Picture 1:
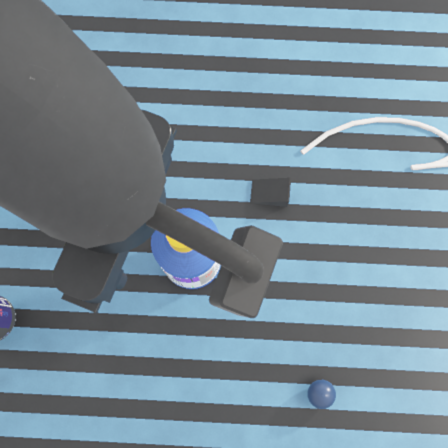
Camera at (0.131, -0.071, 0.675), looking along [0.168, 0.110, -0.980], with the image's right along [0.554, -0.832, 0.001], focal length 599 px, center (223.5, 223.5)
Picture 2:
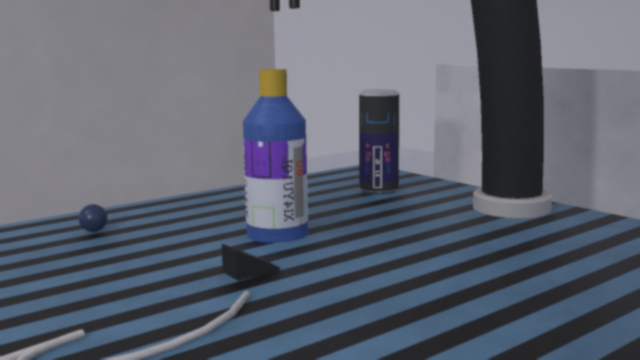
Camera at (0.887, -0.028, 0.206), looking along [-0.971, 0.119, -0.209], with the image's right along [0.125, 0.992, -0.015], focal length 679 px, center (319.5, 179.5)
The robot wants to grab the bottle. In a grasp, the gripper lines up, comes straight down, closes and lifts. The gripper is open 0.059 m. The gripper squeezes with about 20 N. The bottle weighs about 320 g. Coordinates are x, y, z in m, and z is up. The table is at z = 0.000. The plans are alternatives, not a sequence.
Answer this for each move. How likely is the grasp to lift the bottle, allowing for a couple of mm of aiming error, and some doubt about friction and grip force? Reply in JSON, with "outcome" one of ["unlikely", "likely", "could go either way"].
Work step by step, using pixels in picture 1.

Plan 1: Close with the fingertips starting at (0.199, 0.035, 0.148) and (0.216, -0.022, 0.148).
Open fingertips: (167, 216) and (229, 235)
Their height above the table: 0.148 m
Way in: clear.
The fingers overlap it by 0.025 m from their tips.
They meet a corner or a slope.
That's too steep for friction to hold.
Answer: {"outcome": "unlikely"}

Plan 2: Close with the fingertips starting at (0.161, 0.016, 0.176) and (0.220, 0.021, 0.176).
Open fingertips: (156, 257) and (191, 197)
Their height above the table: 0.176 m
Way in: clear.
Between the pads: nothing. They close 0.004 m short of it.
Answer: {"outcome": "unlikely"}

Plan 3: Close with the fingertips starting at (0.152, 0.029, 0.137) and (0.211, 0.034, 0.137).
Open fingertips: (143, 264) and (176, 208)
Their height above the table: 0.137 m
Way in: clear.
The fingers overlap it by 0.006 m from their tips.
They meet a corner or a slope.
That's too steep for friction to hold.
Answer: {"outcome": "unlikely"}
